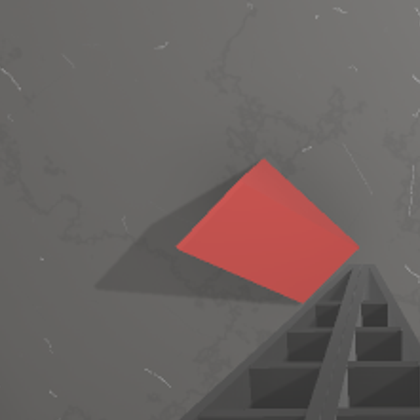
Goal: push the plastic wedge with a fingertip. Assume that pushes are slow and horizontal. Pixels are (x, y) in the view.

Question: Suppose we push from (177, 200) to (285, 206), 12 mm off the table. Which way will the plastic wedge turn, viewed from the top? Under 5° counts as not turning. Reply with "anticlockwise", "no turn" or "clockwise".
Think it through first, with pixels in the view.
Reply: In the view, it goes mostly right.
The center of mass is at (263, 228).
The push's line passes above the center of mass.
Pushing right, above the center of mass, turns it clockwise.
Answer: clockwise
